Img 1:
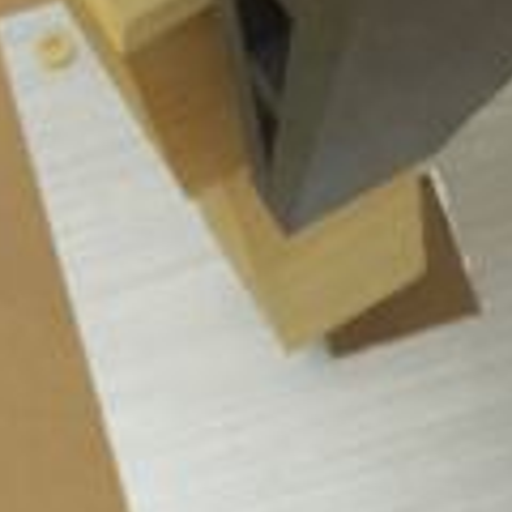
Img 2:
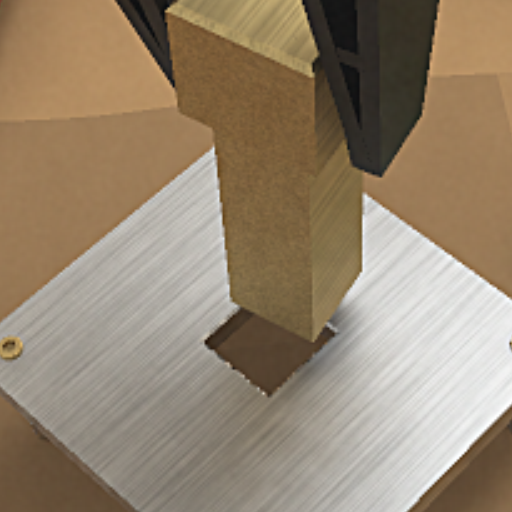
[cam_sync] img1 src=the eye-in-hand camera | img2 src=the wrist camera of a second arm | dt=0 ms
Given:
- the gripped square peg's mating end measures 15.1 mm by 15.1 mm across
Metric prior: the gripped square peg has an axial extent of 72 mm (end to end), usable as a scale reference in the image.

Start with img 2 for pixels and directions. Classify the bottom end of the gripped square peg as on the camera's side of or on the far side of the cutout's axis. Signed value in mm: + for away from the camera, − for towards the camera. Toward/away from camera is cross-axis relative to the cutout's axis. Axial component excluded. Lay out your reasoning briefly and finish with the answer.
Img 2: leading end at (297, 289), cutout at (269, 336)
Img 1: leading end at (315, 253), cutout at (382, 262)
Let g be the gap along the axis, d the offset away from img 2's camera, and s the offset to the right in img 2
s ≈ 5.9 mm
In img 2 it looks 6.2 mm out along the axis: 0.54 g + 0.84 d - 0.02 s = 6.2
In img 1 it looks 0.4 mm out along the axis: 0.27 g - 0.94 d + 0.21 s = 0.4
Solving: g = 7.1 mm, d = 2.9 mm
So: 2.9

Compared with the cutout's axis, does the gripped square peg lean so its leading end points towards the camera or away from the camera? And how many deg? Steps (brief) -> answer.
If it were straight, the gripped square peg would be seen about 34° from end-on
It's seen about 32° from end-on
Its tail end leans 34 - 32 = 2° towards the camera, so its leading end points away from the camera
So: 2° away

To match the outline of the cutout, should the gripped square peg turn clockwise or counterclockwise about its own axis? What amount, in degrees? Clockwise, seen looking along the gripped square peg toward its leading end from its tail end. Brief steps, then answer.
Across its leading end, its midline runs from (261, 271) to (333, 307)
Matched to the cutout, that would run from (267, 264) to (326, 314)
So it's rolled about 14° counterclockwise
So: 14° clockwise

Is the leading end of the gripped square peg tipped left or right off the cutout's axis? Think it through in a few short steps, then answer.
Leading end at (297, 289)
50 mm back along its center line: (288, 92)
If it were straight, that would be at (256, 86)
The difference has a component of 30.3 px right
At about 7.44 px/mm, that's 30.3 / 7.44 = 4.1 mm
Its tail end leans asin(4.1 / 50) = 5° that way, so its leading end points left
So: left

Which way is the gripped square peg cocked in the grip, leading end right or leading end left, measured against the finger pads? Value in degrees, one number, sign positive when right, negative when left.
-6

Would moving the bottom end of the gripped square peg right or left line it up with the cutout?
left

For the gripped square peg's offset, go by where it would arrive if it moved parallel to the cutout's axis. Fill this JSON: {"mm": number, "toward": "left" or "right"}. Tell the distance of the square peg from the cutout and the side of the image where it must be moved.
{"mm": 5.9, "toward": "left"}
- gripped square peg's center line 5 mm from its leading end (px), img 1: (310, 235)
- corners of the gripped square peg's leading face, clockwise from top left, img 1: (221, 234), (338, 164), (412, 272), (291, 346)
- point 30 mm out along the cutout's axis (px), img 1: (389, 162)
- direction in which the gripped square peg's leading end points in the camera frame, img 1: [0.12, 0.34, 0.93]
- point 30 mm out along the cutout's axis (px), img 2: (243, 228)
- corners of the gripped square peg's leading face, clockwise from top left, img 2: (283, 241), (354, 276), (311, 338), (238, 302)
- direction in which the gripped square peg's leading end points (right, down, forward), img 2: [-0.06, 0.58, 0.81]
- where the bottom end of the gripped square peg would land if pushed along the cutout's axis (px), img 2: (301, 313)
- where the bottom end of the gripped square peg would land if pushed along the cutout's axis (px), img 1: (317, 273)

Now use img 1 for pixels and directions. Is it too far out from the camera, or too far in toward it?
Too far in toward the camera, 1.1 mm.
